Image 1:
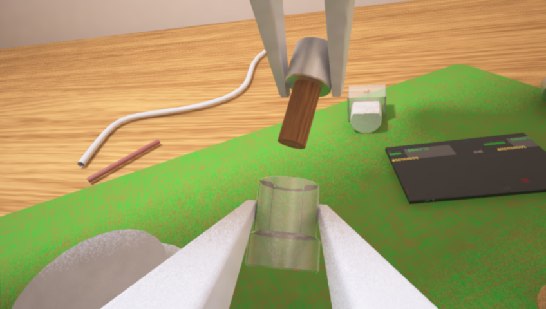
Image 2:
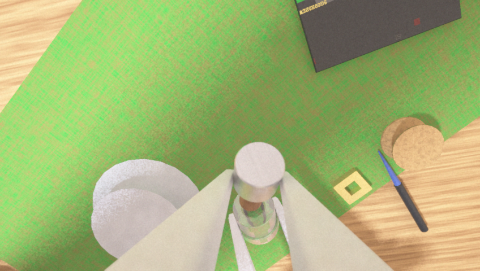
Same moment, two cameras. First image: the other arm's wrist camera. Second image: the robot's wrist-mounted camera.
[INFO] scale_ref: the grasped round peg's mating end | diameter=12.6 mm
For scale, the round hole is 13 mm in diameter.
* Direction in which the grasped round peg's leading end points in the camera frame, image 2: [-0.05, 0.52, 0.85]
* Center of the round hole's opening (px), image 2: [253, 206]
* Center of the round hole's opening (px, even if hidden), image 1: [288, 184]
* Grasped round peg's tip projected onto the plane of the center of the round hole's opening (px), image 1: [288, 182]
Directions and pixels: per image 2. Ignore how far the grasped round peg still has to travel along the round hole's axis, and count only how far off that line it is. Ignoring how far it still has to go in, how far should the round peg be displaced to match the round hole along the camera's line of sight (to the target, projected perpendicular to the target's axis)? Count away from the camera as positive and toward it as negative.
+2.7 mm
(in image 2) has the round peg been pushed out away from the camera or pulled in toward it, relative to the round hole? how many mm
pulled in toward the camera, 2.7 mm
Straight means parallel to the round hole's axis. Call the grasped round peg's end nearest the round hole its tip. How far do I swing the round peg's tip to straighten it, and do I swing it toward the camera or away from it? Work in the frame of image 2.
6.4°, toward the camera
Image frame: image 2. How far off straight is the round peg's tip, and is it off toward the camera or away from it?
6.4°, away from the camera
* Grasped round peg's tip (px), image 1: [291, 144]
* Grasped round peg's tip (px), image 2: [250, 200]
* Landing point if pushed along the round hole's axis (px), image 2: [253, 210]
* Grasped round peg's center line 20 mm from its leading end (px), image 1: [303, 102]
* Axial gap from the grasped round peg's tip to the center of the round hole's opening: 17.3 mm
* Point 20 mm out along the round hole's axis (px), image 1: [292, 140]
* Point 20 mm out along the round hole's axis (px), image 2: [248, 193]
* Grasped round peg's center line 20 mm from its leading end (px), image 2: [253, 186]
